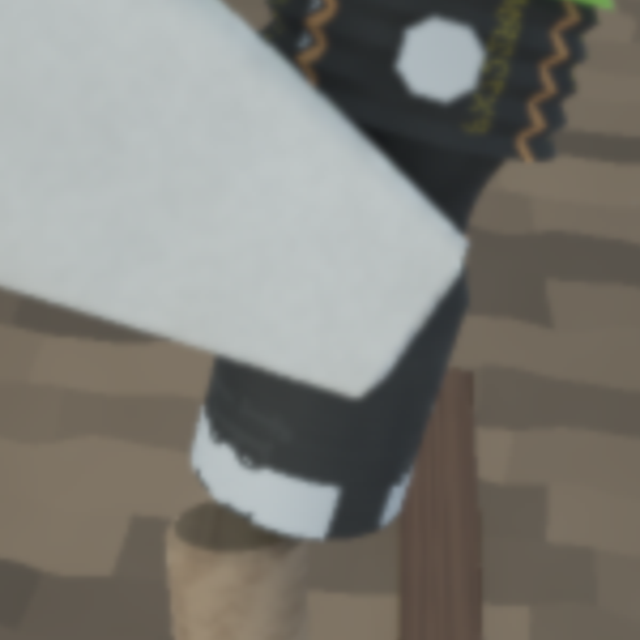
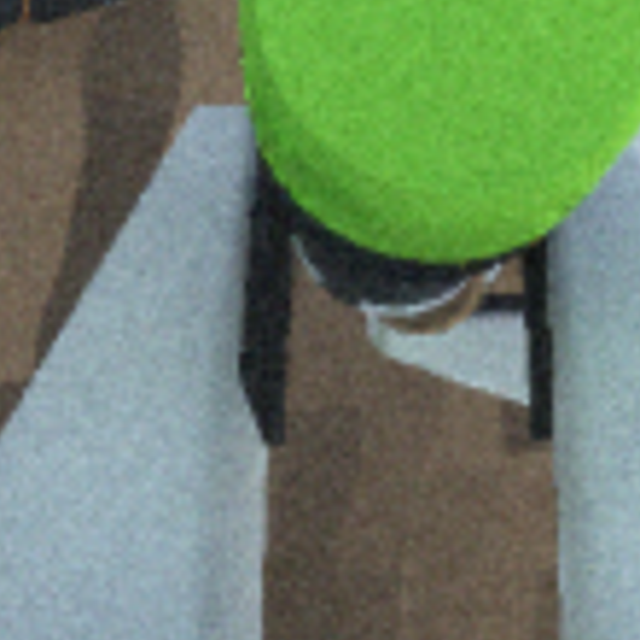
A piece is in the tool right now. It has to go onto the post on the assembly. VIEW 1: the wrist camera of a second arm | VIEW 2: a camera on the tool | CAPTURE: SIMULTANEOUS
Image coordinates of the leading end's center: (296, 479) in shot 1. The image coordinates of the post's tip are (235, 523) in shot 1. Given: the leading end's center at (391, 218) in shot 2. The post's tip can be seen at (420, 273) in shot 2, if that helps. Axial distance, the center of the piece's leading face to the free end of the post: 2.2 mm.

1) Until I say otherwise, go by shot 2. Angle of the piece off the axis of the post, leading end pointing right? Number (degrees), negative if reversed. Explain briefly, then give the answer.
Leading end at (391, 218)
30 mm back along its center line: (425, 108)
If it were straight, that would be at (355, 241)
The difference has a component of 68.4 px right
At about 17.53 px/mm, that's 68.4 / 17.53 = 3.9 mm
Its tail end leans asin(3.9 / 30) = 7° that way, so its leading end points left
Answer: -7
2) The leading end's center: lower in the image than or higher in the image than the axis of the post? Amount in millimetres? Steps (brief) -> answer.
Leading end at (391, 218), post at (420, 273)
Gap along the axis ≈ 2.2 mm
Pushed straight on, it lands at (393, 217)
Its miss has a component of 56.1 px up in the image
Scale that way ≈ 12.66 px/mm
Offset = 56.1 / 12.66 = 4.4 mm
Answer: 4.4 mm higher
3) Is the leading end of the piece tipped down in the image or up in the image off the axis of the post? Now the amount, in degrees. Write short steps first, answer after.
Leading end at (391, 218)
30 mm back along its center line: (425, 108)
If it were straight, that would be at (355, 241)
The difference has a component of 133.1 px up in the image
At about 17.37 px/mm, that's 133.1 / 17.37 = 7.7 mm
Its tail end leans asin(7.7 / 30) = 15° that way, so its leading end points down in the image
Answer: 15° down
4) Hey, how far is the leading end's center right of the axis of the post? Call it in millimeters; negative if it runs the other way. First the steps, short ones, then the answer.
Leading end at (391, 218), post at (420, 273)
Gap along the axis ≈ 2.2 mm
Pushed straight on, it lands at (393, 217)
Its miss has a component of 27.9 px left
Scale that way ≈ 12.88 px/mm
Offset = 27.9 / 12.88 = 2.2 mm
Answer: -2.2
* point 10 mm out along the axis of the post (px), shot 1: (228, 388)
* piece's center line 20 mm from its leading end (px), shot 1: (371, 216)
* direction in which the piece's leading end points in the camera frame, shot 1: [-0.25, 0.83, 0.49]
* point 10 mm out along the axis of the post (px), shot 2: (414, 285)
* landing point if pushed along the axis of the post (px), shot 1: (296, 507)
